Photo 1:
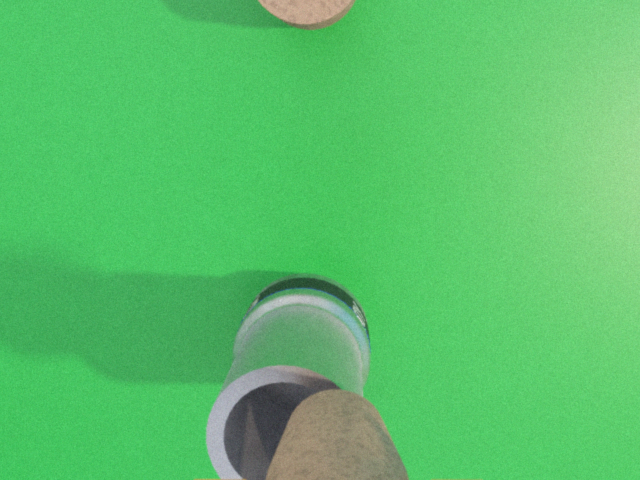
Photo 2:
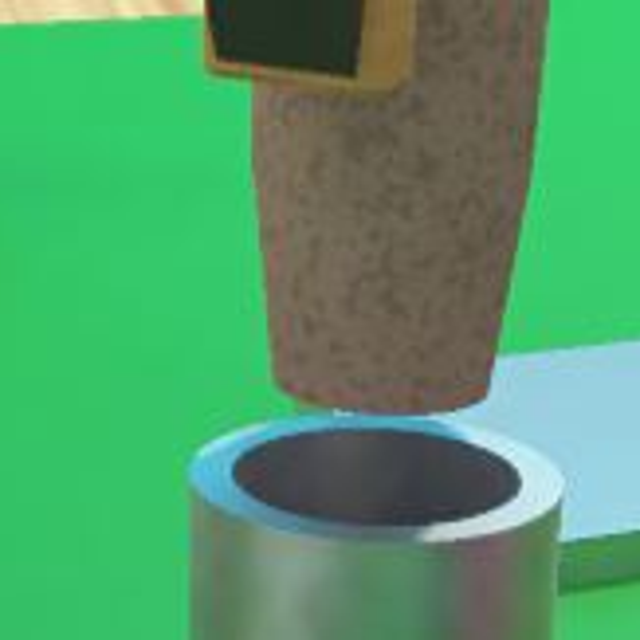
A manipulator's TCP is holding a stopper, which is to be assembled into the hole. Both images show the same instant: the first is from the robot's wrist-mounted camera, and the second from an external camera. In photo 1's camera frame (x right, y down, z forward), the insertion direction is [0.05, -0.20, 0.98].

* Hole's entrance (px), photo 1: (284, 440)
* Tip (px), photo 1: (335, 435)
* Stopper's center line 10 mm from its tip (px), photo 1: (336, 472)
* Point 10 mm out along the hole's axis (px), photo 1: (277, 475)
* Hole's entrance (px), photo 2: (377, 475)
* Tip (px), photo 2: (381, 384)
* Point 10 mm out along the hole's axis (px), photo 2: (382, 328)
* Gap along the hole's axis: 3.5 mm
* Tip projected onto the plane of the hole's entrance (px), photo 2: (379, 433)
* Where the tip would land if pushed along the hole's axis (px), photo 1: (336, 424)

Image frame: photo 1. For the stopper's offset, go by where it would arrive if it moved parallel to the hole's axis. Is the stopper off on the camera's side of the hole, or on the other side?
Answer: the camera's side

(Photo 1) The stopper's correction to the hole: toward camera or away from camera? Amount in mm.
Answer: Away from camera, 3.7 mm.

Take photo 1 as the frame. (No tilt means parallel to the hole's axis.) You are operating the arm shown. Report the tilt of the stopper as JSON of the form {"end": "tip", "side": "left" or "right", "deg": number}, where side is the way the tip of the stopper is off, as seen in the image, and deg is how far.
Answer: {"end": "tip", "side": "left", "deg": 2}

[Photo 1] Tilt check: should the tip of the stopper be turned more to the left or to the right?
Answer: right

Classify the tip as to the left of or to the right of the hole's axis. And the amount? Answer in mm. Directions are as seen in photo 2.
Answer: 0.1 mm right

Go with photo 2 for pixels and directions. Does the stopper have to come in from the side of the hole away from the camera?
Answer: Yes

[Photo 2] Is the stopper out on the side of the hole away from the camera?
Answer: Yes
